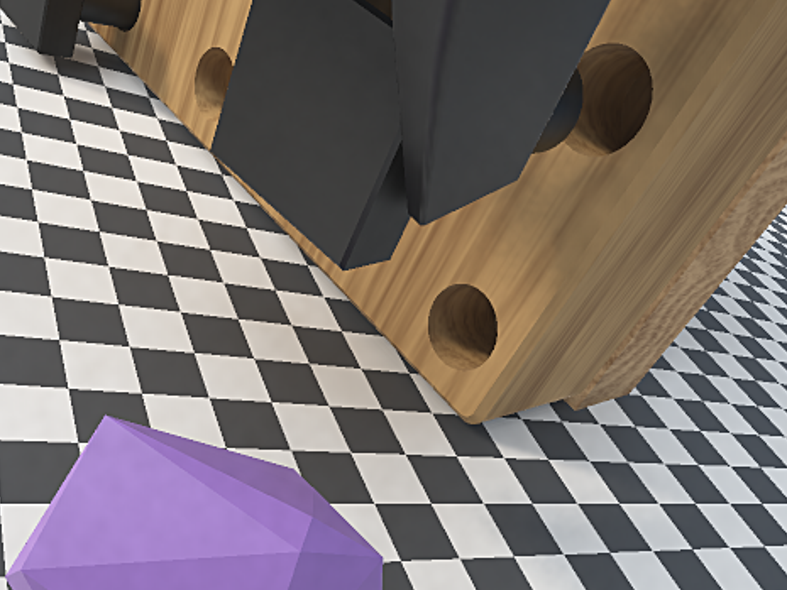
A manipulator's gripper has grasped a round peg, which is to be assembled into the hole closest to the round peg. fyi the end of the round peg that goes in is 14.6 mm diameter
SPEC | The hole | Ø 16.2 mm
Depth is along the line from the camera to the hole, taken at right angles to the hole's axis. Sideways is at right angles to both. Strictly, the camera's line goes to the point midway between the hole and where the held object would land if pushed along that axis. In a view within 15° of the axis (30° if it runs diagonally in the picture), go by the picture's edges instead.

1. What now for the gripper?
Swing the round peg's tail end 5° toward the top of the picture and 5° away from the viewer, pivoting on its leading end. Move the round peg 1.3 mm toward the top of the picture and 2.6 mm toward the viewer. Then guide it straight in.
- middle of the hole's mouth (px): (601, 101)
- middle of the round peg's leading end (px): (536, 100)
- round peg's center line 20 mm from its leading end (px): (458, 103)
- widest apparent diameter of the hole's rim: 118 px
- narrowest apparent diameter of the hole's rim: 93 px
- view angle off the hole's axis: 30°
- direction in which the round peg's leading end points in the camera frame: [0.68, -0.29, 0.68]
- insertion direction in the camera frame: [0.73, -0.18, 0.66]
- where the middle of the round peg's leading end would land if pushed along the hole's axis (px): (584, 107)
